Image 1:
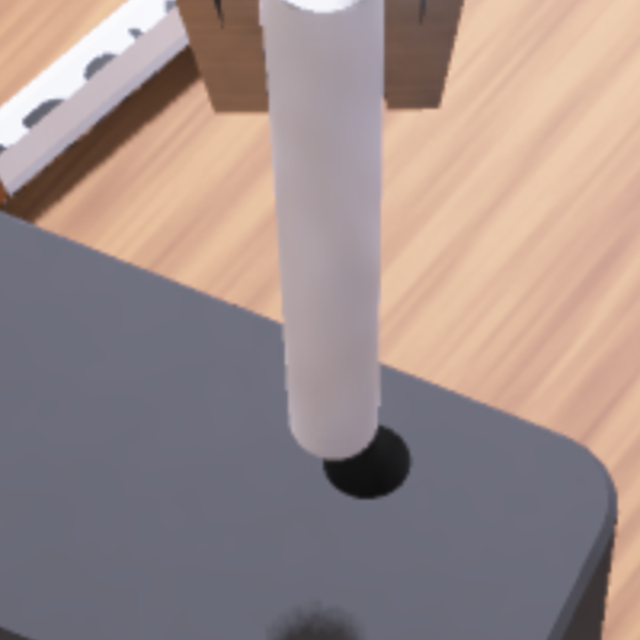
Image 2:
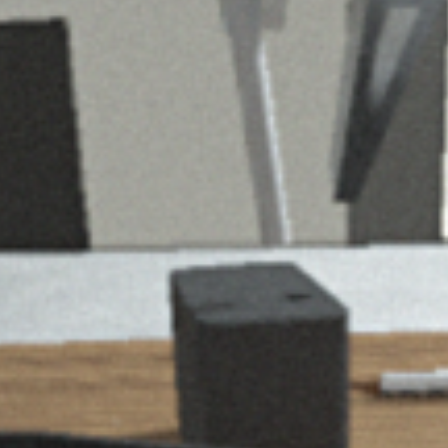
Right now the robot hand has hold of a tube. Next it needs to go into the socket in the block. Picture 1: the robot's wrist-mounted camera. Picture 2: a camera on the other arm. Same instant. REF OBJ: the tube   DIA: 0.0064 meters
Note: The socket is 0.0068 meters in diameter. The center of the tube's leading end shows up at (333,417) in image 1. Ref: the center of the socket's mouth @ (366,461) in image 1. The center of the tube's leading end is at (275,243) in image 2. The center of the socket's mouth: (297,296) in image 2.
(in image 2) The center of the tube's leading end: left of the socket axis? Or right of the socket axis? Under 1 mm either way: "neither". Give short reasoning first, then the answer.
Lower end at (275,243), socket at (297,296)
Gap along the axis ≈ 11.6 mm
Pushed straight in, it lands at (277,298)
Its miss has a component of 19.9 px left
Scale that way ≈ 4.49 px/mm
Offset = 19.9 / 4.49 = 4.4 mm
Answer: Left
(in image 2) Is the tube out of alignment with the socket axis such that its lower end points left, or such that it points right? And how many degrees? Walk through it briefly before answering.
Lower end at (275,243)
30 mm back along its center line: (253,94)
If it were straight, that would be at (271,90)
The difference has a component of 17.4 px left
At about 4.9 px/mm, that's 17.4 / 4.9 = 3.6 mm
Its back end leans asin(3.6 / 30) = 7° that way, so its lower end points right
Answer: Right, 7°
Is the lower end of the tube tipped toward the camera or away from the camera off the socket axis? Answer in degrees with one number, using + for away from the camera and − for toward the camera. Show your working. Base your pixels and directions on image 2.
If it were straight, the tube would be seen about 81° from end-on
It's seen about 75° from end-on
Its back end leans 81 - 75 = 6° toward the camera, so its lower end points away from the camera
Answer: 6
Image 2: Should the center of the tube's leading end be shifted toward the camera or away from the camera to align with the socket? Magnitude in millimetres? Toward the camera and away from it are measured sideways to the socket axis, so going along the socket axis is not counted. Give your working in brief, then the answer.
Image 2: lower end at (275,243), socket at (297,296)
Image 1: lower end at (333,417), socket at (366,461)
Let g be the gap along the axis, d the offset away from image 2's camera, and s the offset to the right in image 2
s ≈ -4.4 mm
In image 2 it looks 11.2 mm out along the axis: 0.98 g + 0.19 d = 11.2
In image 1 it looks -2.2 mm across the axis (right is positive): -0.8 d + 0.6 s = -2.2
Solving: g = 11.5 mm, d = -0.5 mm
Answer: Away, 0.5 mm
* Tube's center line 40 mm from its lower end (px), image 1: (325,110)
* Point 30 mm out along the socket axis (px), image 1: (356,203)
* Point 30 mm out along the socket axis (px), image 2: (294,150)
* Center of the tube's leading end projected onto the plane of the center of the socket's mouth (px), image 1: (338,505)
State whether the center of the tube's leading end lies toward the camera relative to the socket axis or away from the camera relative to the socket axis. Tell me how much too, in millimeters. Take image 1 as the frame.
Toward, 3.8 mm
